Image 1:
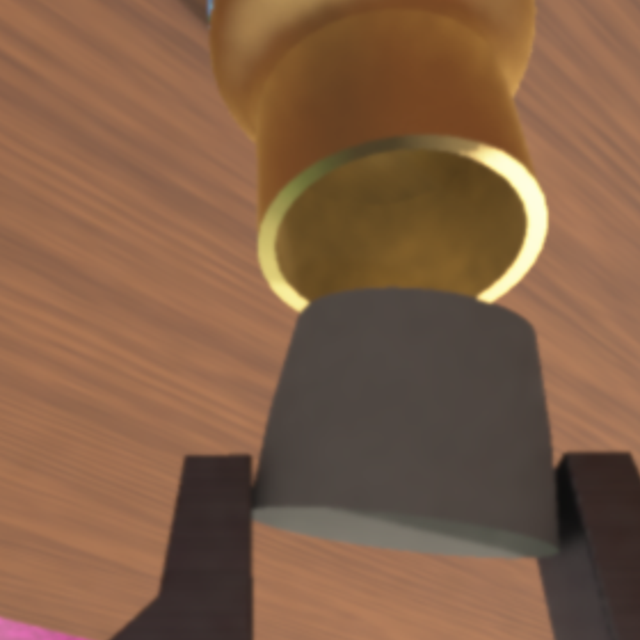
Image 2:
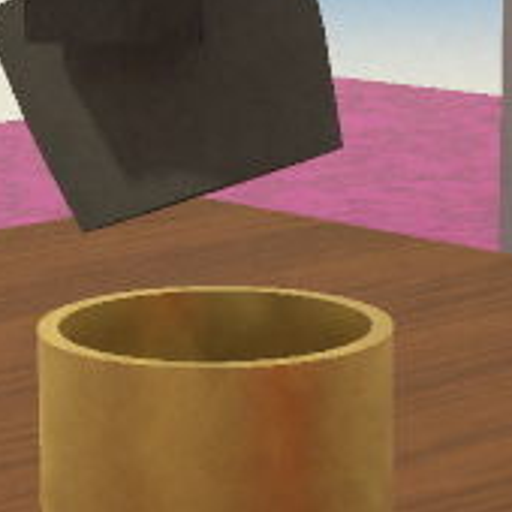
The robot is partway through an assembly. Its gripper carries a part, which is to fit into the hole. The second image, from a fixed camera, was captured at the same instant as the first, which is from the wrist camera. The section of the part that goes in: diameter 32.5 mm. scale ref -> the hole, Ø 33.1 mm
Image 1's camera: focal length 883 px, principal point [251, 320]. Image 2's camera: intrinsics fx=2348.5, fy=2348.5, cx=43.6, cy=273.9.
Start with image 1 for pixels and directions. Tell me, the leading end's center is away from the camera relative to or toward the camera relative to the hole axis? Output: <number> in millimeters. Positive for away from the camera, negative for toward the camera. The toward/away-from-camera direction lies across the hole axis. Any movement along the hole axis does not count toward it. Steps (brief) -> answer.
Image 1: leading end at [413, 331], hole at [399, 245]
Image 2: leading end at [212, 190], hole at [214, 323]
Let g be the gap along the axis, d the offset away from image 1's camera, and s the offset to the right in image 1
s ≈ 0.1 mm
In image 1 it looks 10.7 mm out along the axis: 0.74 g + 0.67 d = 10.7
In image 2 it looks -0.1 mm across the axis (right is positive): -0.99 d + 0.1 s = -0.1
Solving: g = 14.4 mm, d = 0.1 mm
So: 0.1
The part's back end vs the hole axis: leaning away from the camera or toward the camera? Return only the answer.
Away
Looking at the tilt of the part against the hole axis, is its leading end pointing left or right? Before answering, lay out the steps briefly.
Leading end at [413, 331]
20 mm back along its center line: [400, 496]
If it were straight, that would be at [435, 479]
The difference has a component of 38.1 px left
At about 9.1 px/mm, that's 38.1 / 9.1 = 4.2 mm
Its back end leans asin(4.2 / 20) = 12° that way, so its leading end points right
So: Right
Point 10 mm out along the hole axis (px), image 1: [408, 304]
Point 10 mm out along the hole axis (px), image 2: [213, 230]
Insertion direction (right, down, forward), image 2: [0.02, 0.98, 0.21]
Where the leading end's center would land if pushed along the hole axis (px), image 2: [213, 324]
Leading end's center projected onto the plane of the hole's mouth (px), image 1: [400, 246]
